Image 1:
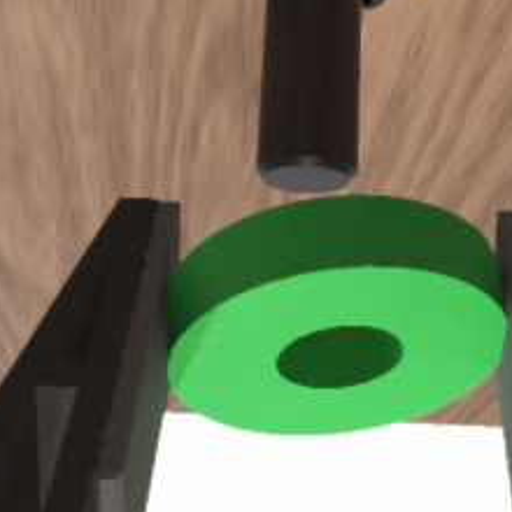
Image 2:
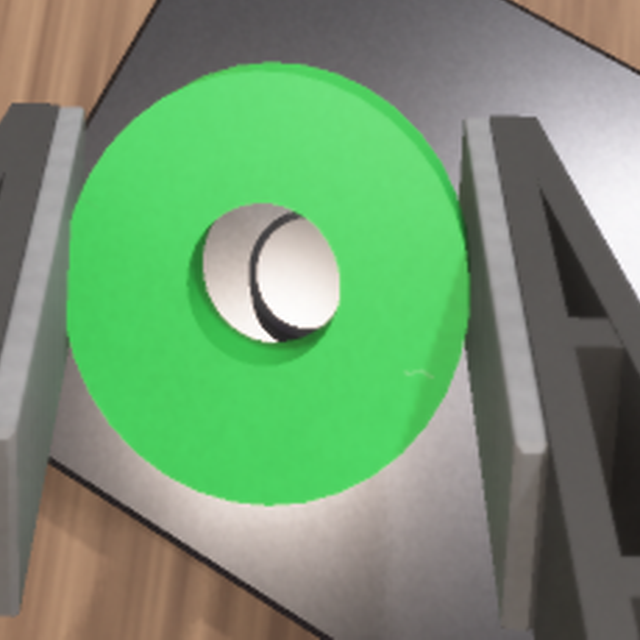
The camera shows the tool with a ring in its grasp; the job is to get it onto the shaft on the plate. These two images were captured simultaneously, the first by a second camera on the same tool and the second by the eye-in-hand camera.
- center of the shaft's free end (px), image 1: (306, 180)
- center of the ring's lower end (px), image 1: (332, 285)
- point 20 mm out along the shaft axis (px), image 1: (297, 398)
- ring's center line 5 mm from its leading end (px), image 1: (337, 335)
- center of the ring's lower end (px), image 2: (275, 264)
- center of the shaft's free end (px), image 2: (307, 272)
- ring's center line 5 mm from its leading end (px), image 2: (266, 277)
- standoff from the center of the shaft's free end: 10.0 mm
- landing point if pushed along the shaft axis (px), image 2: (274, 272)
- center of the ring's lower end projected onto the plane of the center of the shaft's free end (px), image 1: (335, 180)

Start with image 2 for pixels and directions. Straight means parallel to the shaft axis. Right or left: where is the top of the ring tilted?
left

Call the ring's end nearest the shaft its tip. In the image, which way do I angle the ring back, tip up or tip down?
Tip down

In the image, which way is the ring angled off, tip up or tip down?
Tip up
